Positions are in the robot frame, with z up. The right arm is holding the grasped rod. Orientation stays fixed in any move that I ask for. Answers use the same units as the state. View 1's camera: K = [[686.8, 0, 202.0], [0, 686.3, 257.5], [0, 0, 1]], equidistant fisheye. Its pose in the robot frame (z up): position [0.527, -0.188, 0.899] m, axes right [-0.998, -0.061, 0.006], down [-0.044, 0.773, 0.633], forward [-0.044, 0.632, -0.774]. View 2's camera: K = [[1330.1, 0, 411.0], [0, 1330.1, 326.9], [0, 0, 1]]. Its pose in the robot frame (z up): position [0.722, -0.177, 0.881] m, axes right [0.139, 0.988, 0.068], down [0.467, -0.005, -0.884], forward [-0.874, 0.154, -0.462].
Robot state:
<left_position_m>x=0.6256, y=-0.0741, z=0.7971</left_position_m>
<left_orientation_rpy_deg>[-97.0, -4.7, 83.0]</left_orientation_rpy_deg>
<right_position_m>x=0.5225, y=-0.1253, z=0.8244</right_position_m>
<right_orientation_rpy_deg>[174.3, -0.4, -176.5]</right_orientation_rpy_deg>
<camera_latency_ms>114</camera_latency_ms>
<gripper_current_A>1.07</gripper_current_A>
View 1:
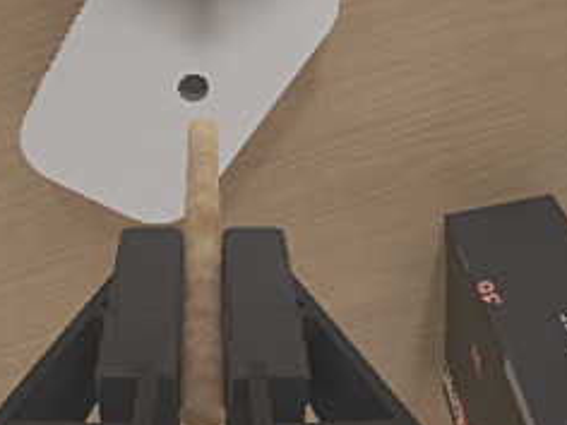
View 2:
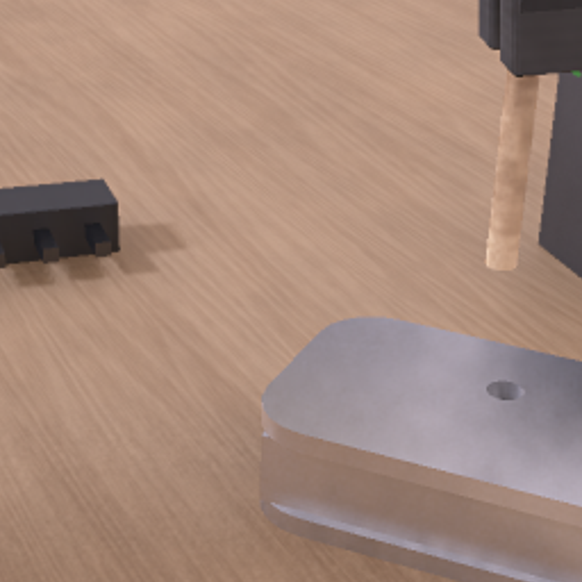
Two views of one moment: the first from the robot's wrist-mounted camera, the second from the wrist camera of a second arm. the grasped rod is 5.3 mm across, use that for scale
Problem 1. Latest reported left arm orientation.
[-97.0, -4.7, 83.0]

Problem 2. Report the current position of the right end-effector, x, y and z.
x=0.5225, y=-0.1253, z=0.8244
